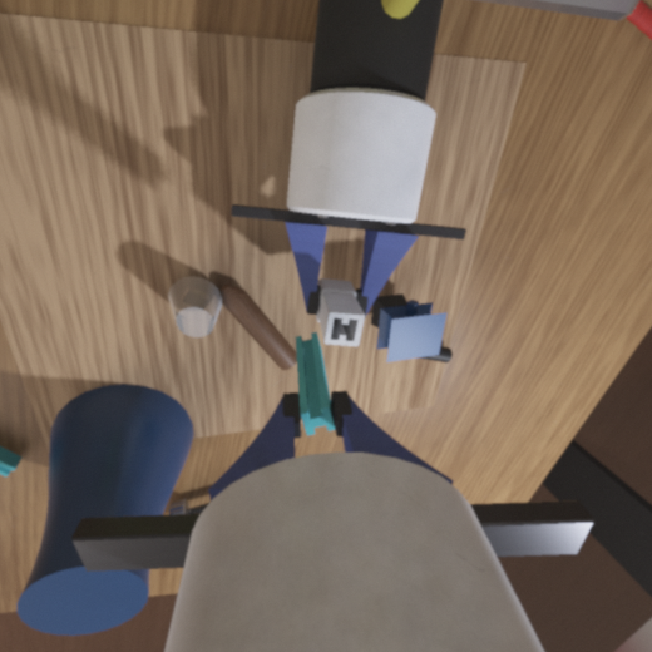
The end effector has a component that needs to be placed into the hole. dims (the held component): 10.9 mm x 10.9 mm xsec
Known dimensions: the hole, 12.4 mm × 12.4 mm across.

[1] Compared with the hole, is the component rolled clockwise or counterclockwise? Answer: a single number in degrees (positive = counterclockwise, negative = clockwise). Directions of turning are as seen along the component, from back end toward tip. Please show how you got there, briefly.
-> Across its tip, its midline runs from (298, 345) to (319, 340)
Matched to the hole, that would run from (297, 342) to (319, 344)
So it's rolled about 21° counterclockwise
Answer: 21
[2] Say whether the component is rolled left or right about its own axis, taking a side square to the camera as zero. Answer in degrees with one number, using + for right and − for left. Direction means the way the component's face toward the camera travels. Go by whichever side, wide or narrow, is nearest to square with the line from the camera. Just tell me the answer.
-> -8
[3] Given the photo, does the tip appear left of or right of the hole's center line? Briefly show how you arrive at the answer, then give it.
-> Tip at (308, 343), hole at (344, 329)
Gap along the axis ≈ 7.4 mm
Pushed straight in, it lands at (307, 336)
Its miss has a component of 36.8 px left
Scale that way ≈ 1.95 px/mm
Offset = 36.8 / 1.95 = 18.9 mm
Answer: Left
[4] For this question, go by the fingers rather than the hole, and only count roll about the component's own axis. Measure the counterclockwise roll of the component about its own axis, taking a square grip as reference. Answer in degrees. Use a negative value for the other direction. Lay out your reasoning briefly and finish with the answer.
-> Across its tip, its midline runs from (298, 345) to (319, 340)
Square in the fingers, that would run from (297, 343) to (319, 342)
So it's rolled about 13° counterclockwise
Answer: 13
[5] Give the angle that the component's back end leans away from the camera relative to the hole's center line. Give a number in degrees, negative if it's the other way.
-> 1
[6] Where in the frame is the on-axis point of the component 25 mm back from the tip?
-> (312, 372)
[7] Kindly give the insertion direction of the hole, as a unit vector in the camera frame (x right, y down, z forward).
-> [-0.02, -0.41, 0.91]
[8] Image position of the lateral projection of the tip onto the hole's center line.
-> (346, 336)
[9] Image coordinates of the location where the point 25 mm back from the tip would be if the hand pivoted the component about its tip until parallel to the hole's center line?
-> (312, 371)
